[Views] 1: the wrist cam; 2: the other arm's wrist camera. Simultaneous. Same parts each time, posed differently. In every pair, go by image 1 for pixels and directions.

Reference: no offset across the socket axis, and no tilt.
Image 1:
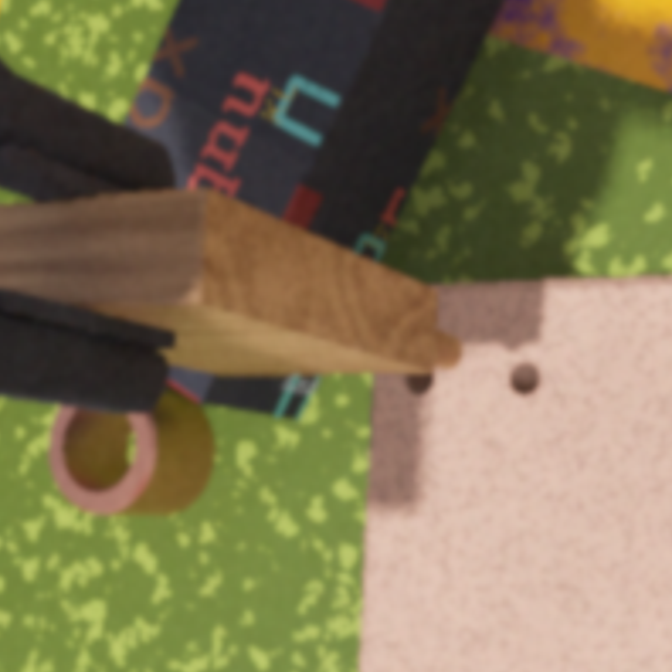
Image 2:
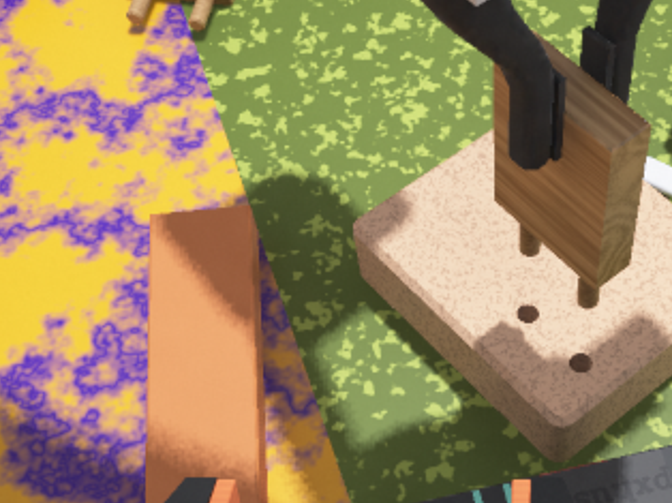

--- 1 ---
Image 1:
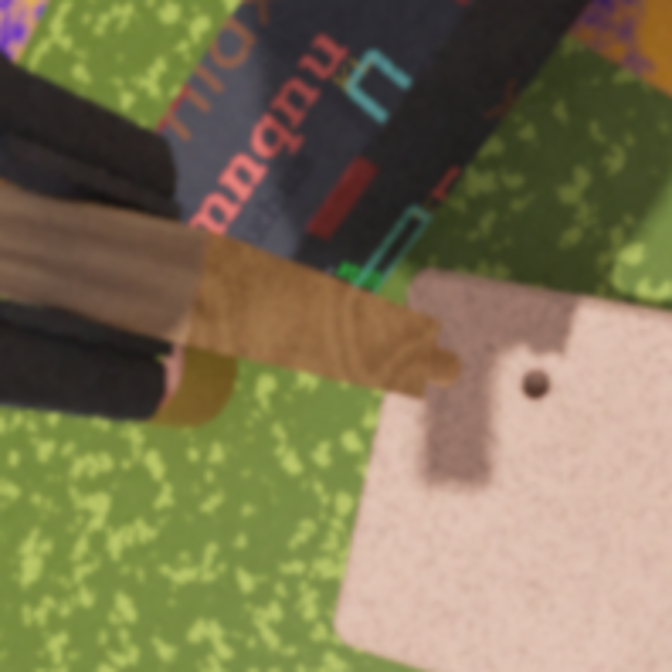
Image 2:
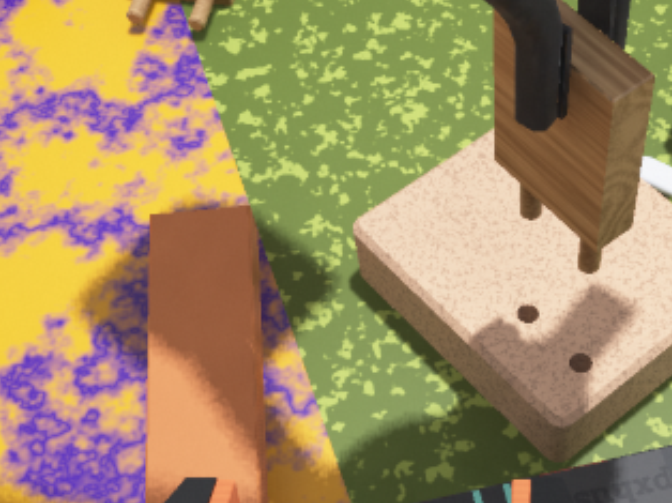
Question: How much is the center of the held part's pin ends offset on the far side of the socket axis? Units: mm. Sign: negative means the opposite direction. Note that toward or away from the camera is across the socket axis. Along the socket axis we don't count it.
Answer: -2.2
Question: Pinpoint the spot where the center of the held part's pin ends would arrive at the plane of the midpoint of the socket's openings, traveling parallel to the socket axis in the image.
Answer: [495, 386]

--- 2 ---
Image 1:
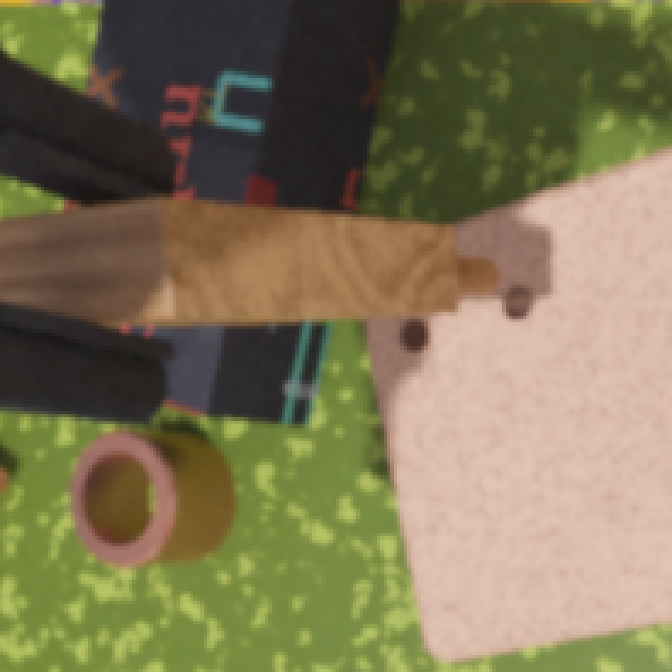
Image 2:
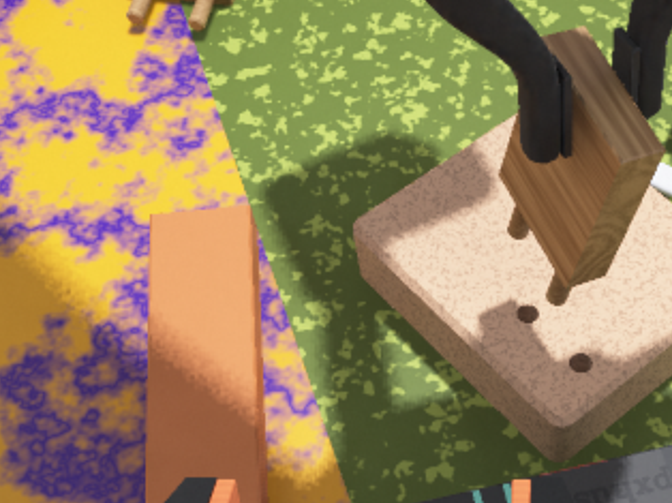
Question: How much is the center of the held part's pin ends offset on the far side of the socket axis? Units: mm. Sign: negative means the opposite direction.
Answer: -5.5
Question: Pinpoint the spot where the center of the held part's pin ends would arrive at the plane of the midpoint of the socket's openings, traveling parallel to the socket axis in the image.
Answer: [503, 306]

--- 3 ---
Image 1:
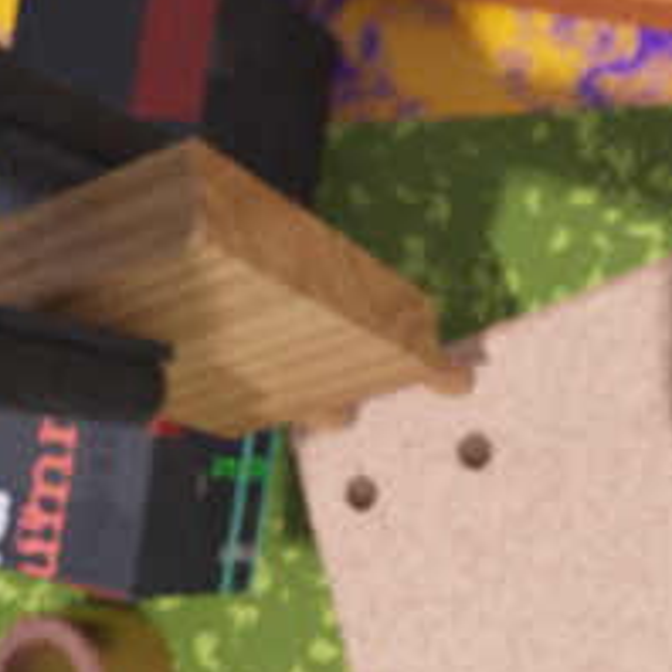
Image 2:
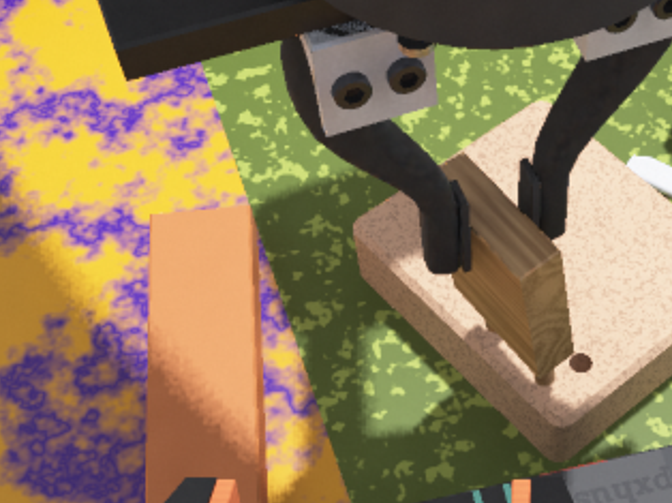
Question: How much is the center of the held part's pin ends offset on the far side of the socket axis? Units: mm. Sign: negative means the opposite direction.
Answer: 3.3
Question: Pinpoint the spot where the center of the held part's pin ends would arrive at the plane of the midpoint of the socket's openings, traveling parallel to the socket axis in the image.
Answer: [405, 403]
